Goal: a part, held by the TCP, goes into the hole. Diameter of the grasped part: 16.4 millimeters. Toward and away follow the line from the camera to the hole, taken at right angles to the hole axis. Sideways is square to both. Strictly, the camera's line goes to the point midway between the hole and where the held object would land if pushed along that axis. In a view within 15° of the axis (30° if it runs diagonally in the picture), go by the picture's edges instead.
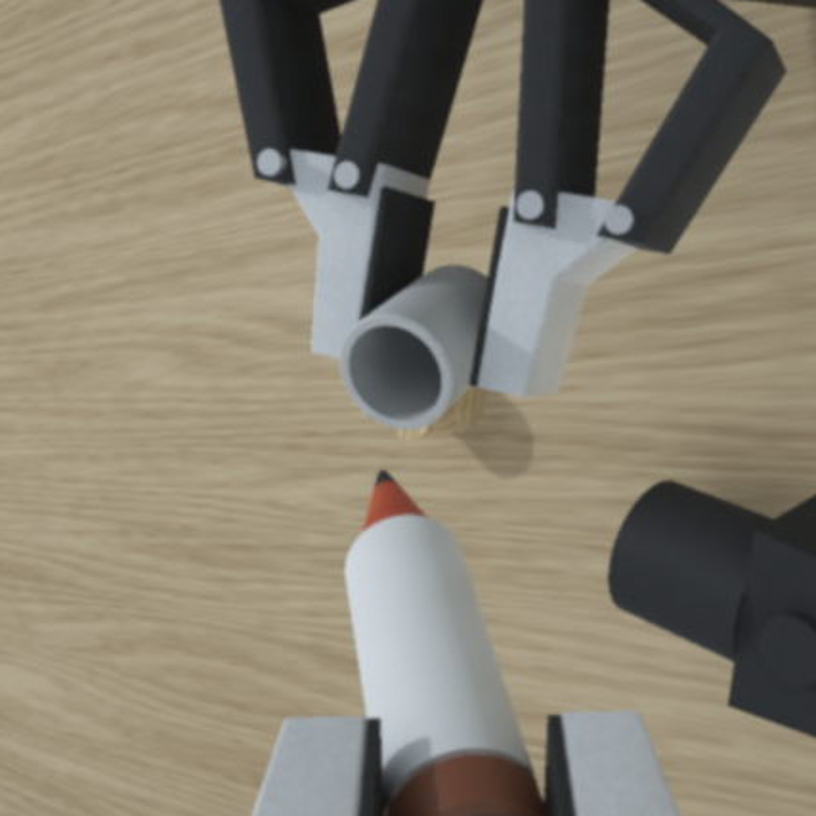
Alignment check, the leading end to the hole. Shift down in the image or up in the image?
Up
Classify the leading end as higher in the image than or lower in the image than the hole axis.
Lower
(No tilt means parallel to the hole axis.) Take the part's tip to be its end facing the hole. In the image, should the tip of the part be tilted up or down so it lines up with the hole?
down
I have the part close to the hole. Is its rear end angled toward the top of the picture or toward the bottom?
Bottom
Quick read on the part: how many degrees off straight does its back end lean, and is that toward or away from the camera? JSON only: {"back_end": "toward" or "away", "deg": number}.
{"back_end": "toward", "deg": 23}
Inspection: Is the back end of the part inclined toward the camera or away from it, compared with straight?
The back end is inclined 23° toward the camera.
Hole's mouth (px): (394, 373)
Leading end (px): (382, 474)
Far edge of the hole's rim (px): (364, 402)
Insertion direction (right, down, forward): [0.33, -0.40, 0.86]
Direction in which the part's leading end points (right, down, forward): [-0.22, -0.42, 0.88]
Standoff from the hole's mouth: 12.9 mm
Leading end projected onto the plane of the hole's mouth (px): (416, 440)
